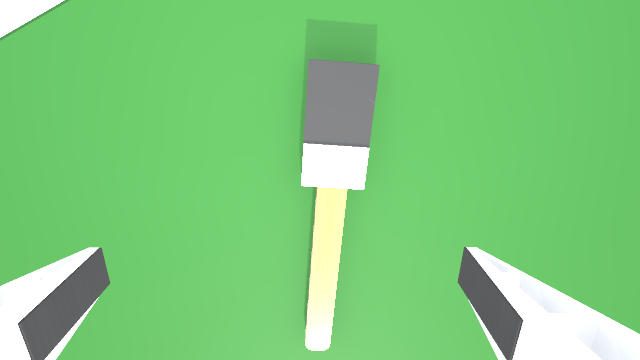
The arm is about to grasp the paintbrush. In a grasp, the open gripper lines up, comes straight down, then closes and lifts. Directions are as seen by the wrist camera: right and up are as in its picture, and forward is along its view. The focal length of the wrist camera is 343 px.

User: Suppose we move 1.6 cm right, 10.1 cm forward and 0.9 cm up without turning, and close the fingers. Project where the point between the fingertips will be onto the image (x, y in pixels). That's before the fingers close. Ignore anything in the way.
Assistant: (329, 208)

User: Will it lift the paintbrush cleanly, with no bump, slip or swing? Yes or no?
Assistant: No

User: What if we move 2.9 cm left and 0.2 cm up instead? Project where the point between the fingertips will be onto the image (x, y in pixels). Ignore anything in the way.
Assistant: (190, 260)

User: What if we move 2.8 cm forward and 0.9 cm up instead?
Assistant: (292, 224)
